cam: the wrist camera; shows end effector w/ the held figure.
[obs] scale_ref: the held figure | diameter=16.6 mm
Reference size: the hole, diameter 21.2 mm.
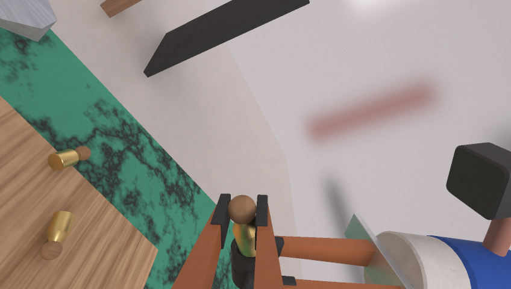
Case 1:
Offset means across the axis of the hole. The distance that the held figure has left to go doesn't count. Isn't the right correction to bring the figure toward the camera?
No
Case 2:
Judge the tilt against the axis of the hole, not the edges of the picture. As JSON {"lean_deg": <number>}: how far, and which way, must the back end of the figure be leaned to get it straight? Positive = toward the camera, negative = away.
{"lean_deg": -14.9}
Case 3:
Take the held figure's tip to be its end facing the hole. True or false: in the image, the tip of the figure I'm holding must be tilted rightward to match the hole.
False
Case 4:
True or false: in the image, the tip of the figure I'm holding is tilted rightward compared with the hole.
True
